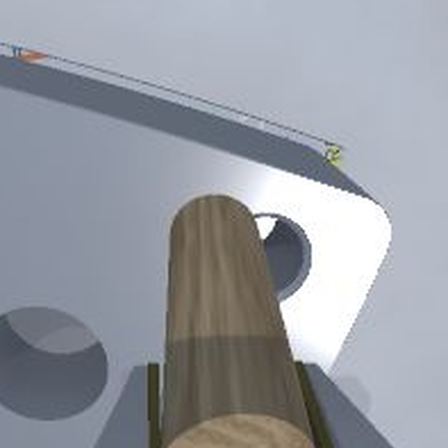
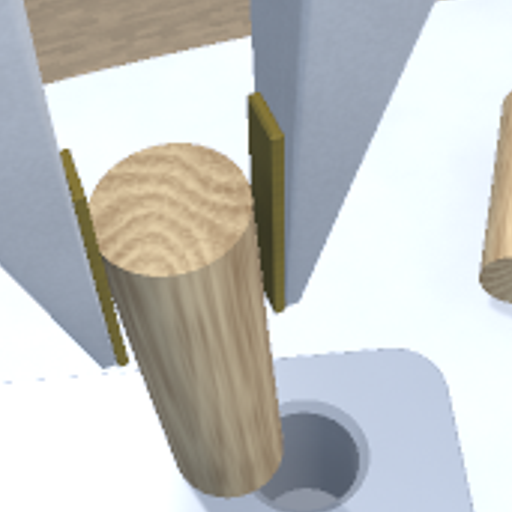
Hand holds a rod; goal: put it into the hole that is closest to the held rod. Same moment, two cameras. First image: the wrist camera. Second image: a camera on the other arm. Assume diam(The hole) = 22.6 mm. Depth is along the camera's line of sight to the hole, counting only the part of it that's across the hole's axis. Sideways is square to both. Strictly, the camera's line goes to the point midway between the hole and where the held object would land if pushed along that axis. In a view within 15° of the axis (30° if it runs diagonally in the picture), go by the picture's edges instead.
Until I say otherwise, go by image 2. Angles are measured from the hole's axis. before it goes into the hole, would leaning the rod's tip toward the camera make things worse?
no
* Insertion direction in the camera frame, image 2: [-0.03, 0.56, 0.83]
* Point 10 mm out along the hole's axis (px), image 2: x=303, y=431
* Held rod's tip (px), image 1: x=214, y=235
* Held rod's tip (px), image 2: x=228, y=446
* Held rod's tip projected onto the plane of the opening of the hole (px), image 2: x=229, y=449
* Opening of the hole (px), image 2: x=304, y=455
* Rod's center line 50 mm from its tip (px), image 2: x=196, y=321
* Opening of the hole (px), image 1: x=263, y=261
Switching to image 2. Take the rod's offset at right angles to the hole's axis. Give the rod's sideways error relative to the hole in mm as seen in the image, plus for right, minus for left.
-15.0 mm
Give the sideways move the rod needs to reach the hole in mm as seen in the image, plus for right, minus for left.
+15.0 mm
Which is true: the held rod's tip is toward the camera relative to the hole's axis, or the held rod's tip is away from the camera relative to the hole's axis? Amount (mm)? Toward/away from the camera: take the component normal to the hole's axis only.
Away, 3.2 mm
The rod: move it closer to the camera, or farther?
Closer
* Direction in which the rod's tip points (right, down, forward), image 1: [0.05, -0.44, 0.90]
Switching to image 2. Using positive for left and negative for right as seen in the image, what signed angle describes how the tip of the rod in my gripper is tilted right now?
-2°
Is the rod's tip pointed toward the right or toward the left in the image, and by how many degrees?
Toward the right, 2°
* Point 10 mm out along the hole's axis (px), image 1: x=271, y=276
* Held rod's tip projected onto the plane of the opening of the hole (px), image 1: x=213, y=234
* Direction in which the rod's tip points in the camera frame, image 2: [-0.01, 0.49, 0.87]
